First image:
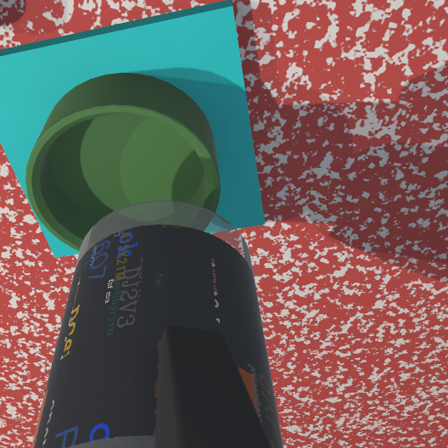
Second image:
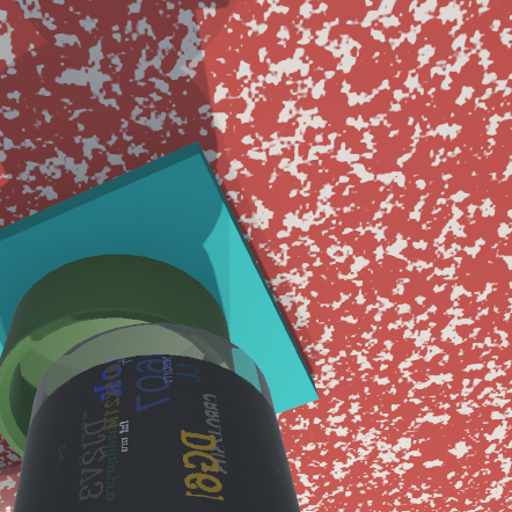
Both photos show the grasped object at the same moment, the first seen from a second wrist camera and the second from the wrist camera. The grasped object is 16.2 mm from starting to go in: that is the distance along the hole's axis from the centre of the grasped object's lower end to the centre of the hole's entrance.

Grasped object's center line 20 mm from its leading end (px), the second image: [156, 490]
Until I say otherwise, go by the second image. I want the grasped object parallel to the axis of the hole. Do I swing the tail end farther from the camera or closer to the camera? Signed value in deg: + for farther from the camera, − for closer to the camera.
-0.1
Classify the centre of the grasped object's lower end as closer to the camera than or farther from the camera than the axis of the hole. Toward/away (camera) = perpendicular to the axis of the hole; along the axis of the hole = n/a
Closer
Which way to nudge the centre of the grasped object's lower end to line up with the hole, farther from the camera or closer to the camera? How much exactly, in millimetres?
Farther, 16.0 mm
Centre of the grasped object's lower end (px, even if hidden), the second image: [153, 410]
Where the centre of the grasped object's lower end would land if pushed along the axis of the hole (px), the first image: [165, 224]
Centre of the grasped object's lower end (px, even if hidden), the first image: [164, 261]
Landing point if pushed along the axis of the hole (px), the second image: [153, 359]
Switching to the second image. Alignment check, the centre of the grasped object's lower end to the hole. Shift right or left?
Left
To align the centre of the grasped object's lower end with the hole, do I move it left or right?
Left
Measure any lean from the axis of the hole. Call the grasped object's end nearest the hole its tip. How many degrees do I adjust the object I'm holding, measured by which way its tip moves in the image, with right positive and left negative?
1.7°
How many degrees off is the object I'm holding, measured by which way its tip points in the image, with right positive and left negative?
-1.7°
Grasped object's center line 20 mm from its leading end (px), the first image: [162, 320]
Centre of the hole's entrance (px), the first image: [123, 192]
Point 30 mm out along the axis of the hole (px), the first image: [112, 265]
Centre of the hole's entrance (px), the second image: [115, 408]
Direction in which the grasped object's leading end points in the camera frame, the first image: [0.02, -0.54, 0.84]
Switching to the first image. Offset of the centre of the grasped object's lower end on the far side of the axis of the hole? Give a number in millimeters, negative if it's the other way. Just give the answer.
11.3
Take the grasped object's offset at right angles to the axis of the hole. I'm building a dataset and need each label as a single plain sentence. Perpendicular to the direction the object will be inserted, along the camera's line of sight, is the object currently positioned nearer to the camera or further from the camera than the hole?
It is positioned further from the camera.
